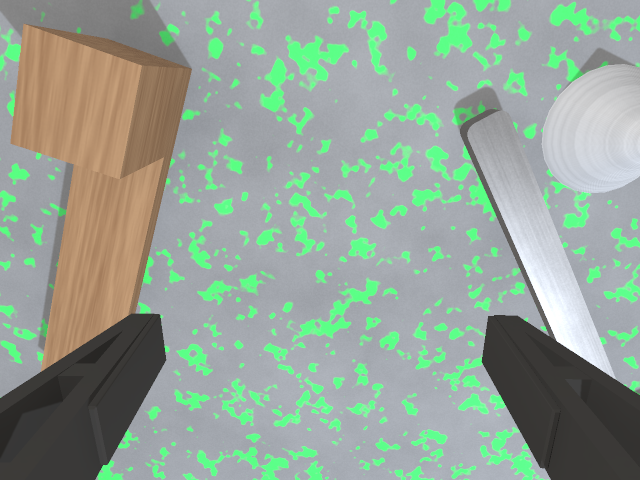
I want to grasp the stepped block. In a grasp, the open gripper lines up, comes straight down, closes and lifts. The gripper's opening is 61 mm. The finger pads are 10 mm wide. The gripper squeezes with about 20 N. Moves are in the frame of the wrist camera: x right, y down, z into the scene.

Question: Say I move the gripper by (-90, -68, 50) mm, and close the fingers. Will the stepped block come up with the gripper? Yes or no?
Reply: No

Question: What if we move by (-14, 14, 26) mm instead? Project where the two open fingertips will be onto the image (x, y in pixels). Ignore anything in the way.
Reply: (143, 370) and (390, 372)

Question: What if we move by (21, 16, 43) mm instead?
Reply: (289, 360) and (503, 361)

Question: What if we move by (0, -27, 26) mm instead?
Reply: (199, 207) and (446, 208)

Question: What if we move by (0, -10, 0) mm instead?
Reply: (163, 287) and (484, 288)

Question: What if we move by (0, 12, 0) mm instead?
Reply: (163, 400) and (484, 402)

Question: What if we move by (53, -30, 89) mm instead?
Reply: (379, 210) and (537, 210)

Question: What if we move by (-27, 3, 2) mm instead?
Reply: (30, 353) and (343, 355)
